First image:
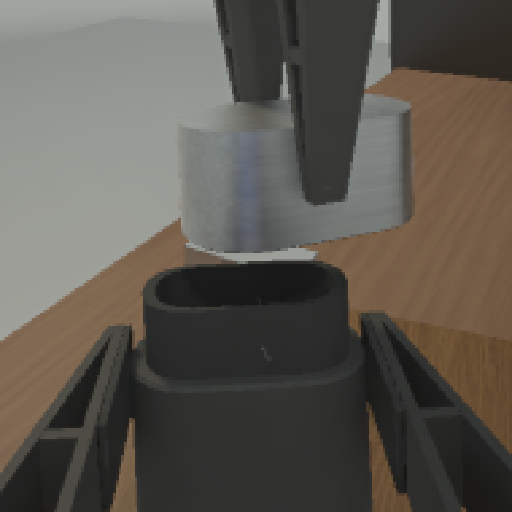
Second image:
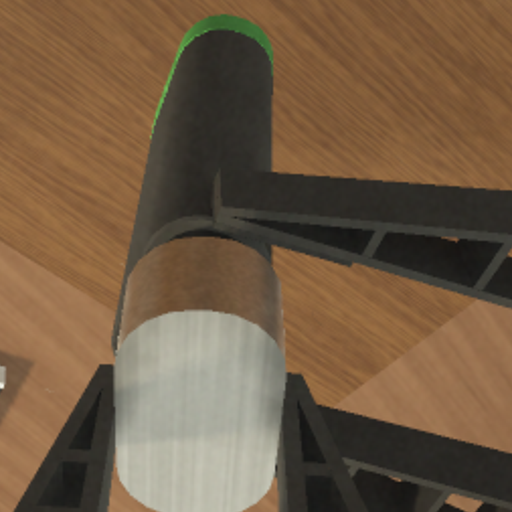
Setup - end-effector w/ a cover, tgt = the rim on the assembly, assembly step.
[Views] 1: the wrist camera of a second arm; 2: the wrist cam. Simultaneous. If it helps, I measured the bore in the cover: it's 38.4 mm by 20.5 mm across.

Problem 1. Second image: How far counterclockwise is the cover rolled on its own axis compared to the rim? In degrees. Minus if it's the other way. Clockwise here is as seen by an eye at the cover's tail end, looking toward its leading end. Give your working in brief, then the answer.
Across its leading end, its midline runs from [126, 342] to [276, 348]
Matched to the rim, that would run from [129, 324] to [270, 366]
So it's rolled about 18° counterclockwise
Answer: 18
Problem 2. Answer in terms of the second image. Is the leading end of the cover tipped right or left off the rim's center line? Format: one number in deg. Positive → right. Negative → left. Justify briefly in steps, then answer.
Leading end at [200, 345]
10 mm back along its center line: [198, 384]
If it were straight, that would be at [197, 383]
The difference has a component of 1.6 px right
At about 6.26 px/mm, that's 1.6 / 6.26 = 0.3 mm
Its tail end leans asin(0.3 / 10) = 2° that way, so its leading end points left
Answer: -2
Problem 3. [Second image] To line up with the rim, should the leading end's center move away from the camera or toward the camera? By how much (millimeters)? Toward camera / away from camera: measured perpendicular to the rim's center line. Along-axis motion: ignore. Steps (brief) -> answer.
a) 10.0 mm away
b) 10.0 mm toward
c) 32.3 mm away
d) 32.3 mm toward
The second image: leading end at [200, 345], rim at [183, 347]
The first image: leading end at [299, 216], rim at [244, 283]
Let g be the gap along the axis, d the offset away from the second image's camera, and s the offset to the right in the second image
s ≈ 2.9 mm
In the second image it looks -0.7 mm out along the axis: 0.62 g + 0.78 d - 0.01 s = -0.7
In the first image it looks 10.6 mm out along the axis: 0.92 g - 0.11 d - 0.38 s = 10.6
Solving: g = 11.5 mm, d = -10.0 mm
Answer: a
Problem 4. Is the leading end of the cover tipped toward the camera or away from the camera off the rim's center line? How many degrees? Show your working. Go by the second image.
Leading end at [200, 345]
10 mm back along its center line: [198, 384]
If it were straight, that would be at [197, 383]
The difference has a component of 0.0 px away from the camera
At about 4.73 px/mm, that's 0.0 / 4.73 = 0.0 mm
Its tail end leans asin(0.0 / 10) = 0° that way
Answer: 0 deg
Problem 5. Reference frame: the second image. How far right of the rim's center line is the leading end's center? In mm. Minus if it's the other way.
2.9
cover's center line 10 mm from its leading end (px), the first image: [296, 162]
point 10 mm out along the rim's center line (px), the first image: [242, 228]
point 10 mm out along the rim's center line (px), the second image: [180, 382]
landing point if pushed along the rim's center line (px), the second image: [204, 305]
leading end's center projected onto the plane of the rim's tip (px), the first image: [301, 280]
